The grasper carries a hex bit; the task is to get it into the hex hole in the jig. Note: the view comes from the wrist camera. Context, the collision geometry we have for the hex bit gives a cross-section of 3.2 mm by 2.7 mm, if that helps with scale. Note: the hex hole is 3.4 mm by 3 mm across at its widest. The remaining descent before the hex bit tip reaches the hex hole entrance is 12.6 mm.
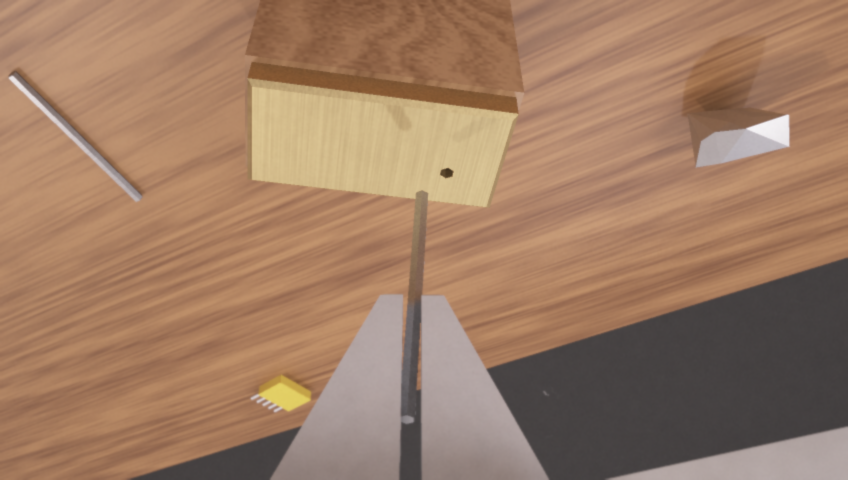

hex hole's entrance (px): [446, 173]
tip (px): [422, 194]
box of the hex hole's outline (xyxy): [440, 168, 453, 178]
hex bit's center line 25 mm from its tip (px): [416, 280]
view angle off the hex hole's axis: 41°
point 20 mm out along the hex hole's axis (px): [448, 234]
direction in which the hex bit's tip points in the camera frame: [0.05, -0.72, 0.69]
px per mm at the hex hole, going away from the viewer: 3.2
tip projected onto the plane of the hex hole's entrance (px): [422, 157]
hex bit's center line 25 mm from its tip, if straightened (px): [422, 281]

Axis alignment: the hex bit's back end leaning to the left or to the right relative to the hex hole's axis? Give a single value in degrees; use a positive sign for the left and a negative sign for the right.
3

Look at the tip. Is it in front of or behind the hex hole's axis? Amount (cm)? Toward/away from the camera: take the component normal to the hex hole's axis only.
0.50 cm in front

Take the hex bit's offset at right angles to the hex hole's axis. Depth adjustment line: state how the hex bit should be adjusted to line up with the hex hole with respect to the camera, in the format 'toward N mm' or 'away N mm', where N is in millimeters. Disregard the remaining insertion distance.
away 5.0 mm

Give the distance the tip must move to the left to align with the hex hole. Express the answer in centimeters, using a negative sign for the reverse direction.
-0.57

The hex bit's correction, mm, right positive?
5.7 mm

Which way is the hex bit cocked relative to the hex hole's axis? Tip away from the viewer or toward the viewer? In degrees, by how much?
0°
